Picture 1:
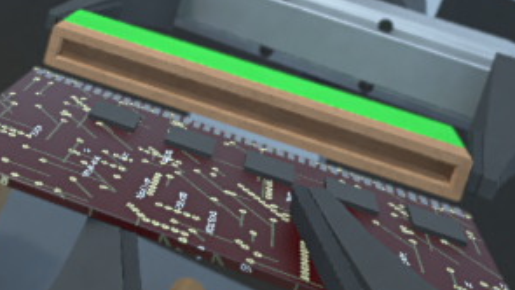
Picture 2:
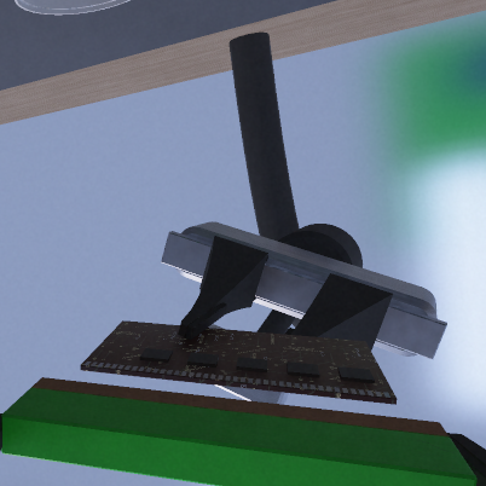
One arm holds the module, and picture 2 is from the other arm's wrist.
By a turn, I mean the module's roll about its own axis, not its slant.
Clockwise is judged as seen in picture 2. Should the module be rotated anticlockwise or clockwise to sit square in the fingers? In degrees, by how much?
clockwise, 14 deg
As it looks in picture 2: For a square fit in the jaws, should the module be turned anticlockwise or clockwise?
clockwise
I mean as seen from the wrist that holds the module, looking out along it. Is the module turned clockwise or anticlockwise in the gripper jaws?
clockwise
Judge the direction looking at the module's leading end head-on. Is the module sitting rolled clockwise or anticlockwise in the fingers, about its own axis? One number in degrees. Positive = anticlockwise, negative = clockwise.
+14
